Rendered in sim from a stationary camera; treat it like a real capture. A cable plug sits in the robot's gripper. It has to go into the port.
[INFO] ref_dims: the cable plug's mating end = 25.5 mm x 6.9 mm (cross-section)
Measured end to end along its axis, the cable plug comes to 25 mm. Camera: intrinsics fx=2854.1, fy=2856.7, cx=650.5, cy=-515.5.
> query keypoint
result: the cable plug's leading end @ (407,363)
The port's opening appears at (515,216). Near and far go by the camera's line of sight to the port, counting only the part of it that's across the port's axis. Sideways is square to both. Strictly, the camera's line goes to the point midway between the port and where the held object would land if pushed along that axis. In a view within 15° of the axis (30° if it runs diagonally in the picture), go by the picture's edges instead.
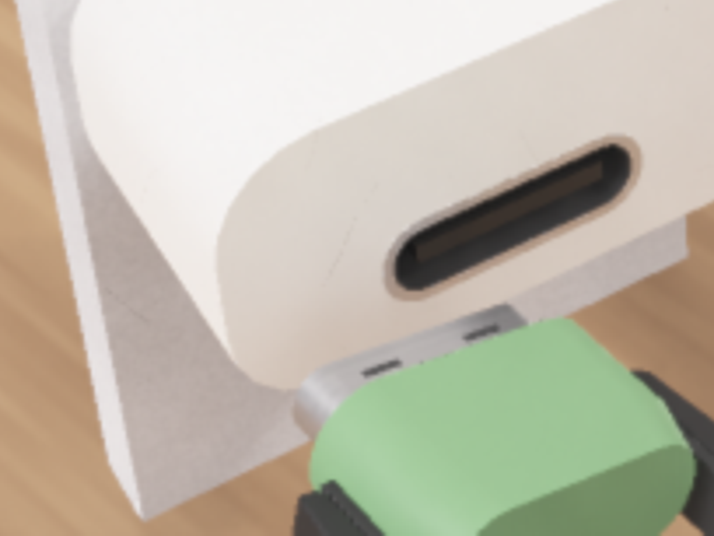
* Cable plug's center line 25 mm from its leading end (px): (576,529)
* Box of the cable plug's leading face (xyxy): [291, 302, 516, 427]
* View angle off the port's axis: 49.0°
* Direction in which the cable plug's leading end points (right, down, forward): [-0.64, -0.36, 0.68]
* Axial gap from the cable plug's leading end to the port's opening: 8 mm
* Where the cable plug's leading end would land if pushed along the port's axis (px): (366,307)
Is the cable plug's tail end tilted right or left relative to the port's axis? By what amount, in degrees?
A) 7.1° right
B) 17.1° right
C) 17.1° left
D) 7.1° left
A
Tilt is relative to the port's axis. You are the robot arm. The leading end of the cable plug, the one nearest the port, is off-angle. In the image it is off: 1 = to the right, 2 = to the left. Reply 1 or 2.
2
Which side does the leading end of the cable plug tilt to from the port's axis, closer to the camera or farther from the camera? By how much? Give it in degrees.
Closer, 3.5°
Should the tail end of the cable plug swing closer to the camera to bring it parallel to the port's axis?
Yes
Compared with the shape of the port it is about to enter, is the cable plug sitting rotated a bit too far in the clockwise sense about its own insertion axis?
Yes
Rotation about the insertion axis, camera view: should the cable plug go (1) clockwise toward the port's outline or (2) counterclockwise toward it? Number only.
2
